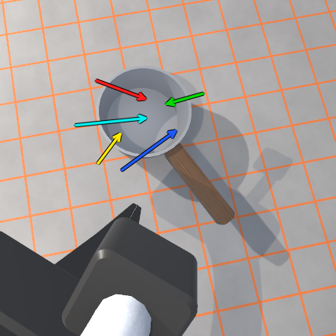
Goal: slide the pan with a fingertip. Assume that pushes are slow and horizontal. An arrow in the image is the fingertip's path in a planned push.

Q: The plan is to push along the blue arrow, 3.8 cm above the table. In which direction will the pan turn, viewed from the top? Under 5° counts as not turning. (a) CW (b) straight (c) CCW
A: c
